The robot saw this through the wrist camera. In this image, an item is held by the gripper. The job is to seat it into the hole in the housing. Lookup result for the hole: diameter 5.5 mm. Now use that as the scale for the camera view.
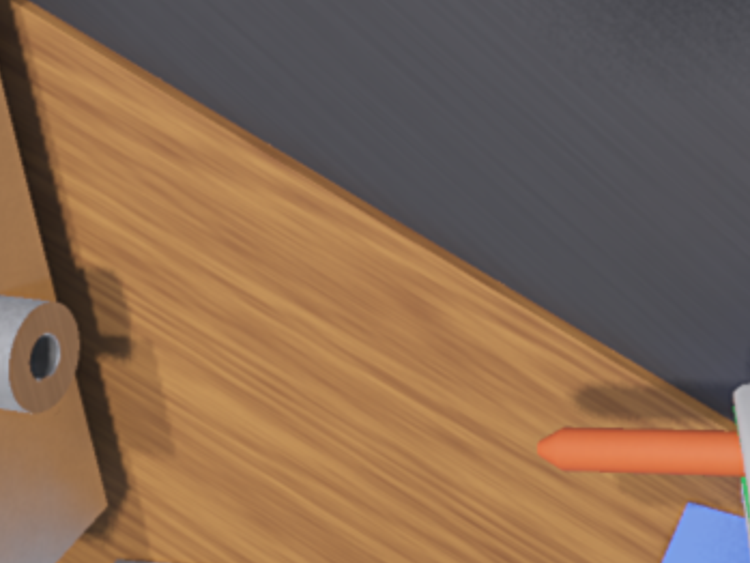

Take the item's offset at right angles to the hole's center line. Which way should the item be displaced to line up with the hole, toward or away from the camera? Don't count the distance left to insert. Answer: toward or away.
toward
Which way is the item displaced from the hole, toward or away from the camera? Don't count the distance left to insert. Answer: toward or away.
away
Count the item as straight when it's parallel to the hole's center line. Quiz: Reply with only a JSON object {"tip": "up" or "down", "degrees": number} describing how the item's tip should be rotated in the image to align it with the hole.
{"tip": "up", "degrees": 6.0}
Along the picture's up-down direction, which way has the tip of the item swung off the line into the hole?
Downward
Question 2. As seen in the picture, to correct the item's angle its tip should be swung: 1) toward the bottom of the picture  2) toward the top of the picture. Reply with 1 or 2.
2
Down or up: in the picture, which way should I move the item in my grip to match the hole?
up
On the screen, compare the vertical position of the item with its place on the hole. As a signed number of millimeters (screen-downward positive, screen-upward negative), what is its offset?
+3 mm
